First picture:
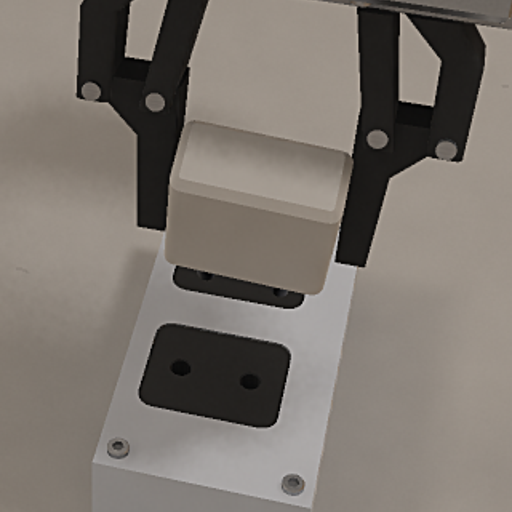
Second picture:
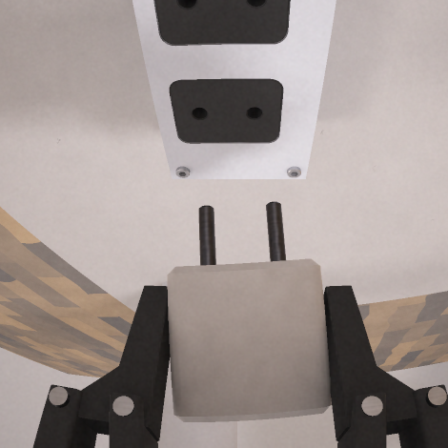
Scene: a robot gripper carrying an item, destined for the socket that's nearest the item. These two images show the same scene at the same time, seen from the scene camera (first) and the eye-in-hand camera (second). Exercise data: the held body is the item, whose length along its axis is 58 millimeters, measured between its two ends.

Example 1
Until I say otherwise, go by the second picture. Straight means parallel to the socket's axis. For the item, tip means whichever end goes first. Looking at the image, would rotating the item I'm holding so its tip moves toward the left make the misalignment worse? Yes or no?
Yes

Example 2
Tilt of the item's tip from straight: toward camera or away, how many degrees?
Toward, 16°

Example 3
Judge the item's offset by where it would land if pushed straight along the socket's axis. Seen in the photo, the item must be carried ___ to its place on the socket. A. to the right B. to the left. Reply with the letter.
B

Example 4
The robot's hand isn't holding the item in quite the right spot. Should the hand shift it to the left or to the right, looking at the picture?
It should shift it to the left.
